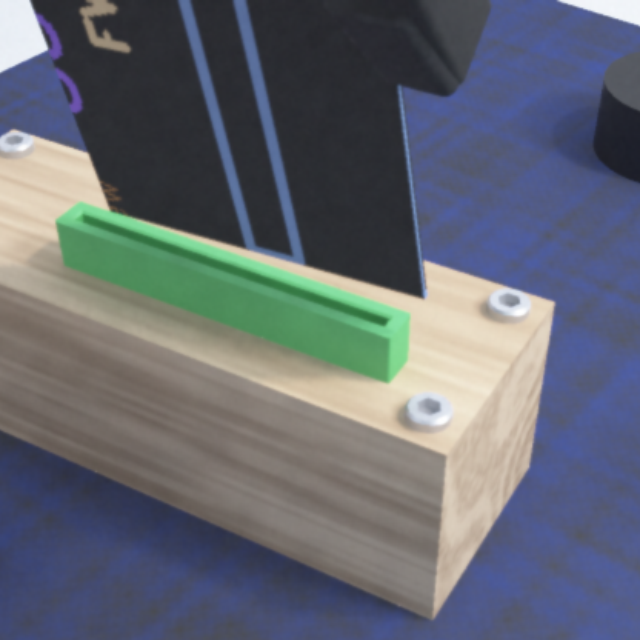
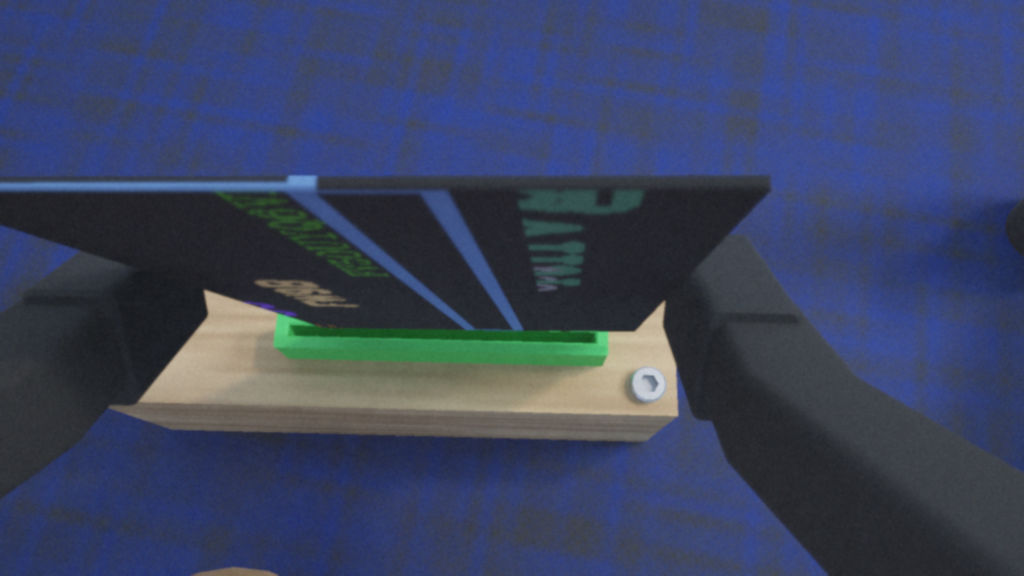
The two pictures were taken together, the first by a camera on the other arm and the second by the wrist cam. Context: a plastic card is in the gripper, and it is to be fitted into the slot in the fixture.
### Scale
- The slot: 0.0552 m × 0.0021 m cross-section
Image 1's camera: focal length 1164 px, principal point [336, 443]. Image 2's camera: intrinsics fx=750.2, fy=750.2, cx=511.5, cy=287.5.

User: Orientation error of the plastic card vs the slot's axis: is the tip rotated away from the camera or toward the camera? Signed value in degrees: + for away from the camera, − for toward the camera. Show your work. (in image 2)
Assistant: Tip at [476, 327]
50 mm back along its center line: [423, 280]
If it were straight, that would be at [455, 203]
The difference has a component of 63.8 px toward the camera
At about 8.51 px/mm, that's 63.8 / 8.51 = 7.5 mm
Its top leans asin(7.5 / 50) = 9° that way, so its tip points away from the camera
So: 9
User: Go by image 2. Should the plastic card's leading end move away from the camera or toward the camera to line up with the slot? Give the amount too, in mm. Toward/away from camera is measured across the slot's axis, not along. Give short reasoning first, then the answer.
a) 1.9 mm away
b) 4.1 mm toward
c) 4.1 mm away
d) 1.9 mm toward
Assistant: Image 2: tip at [476, 327], slot at [441, 333]
Image 1: tip at [259, 252], slot at [223, 264]
Let g be the gap along the axis, d the offset away from image 2's camera, and s the offset to the right in image 2
s ≈ 6.3 mm
In image 2 it looks -1.0 mm out along the axis: 0.28 g + 0.96 d - 0.08 s = -1.0
In image 1 it looks 1.5 mm out along the axis: 0.82 g + 0.54 d - 0.2 s = 1.5
Solving: g = 4.6 mm, d = -1.9 mm
So: a
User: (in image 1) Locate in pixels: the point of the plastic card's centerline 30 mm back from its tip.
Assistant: [211, 73]
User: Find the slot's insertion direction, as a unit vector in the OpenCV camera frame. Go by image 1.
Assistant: [0.00, 0.72, 0.70]
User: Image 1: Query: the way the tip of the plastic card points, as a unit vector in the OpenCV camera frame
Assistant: [0.15, 0.62, 0.77]
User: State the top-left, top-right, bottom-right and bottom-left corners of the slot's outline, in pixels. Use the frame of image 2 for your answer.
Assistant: [290, 324], [594, 331], [594, 343], [288, 335]
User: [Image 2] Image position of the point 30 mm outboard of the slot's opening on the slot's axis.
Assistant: [422, 277]
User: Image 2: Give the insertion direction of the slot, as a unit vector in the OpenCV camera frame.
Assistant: [0.00, 0.32, 0.95]
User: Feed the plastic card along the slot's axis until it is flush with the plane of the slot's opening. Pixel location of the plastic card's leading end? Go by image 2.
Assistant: [478, 334]
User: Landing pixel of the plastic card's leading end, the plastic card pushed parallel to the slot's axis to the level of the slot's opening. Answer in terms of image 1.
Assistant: [260, 277]
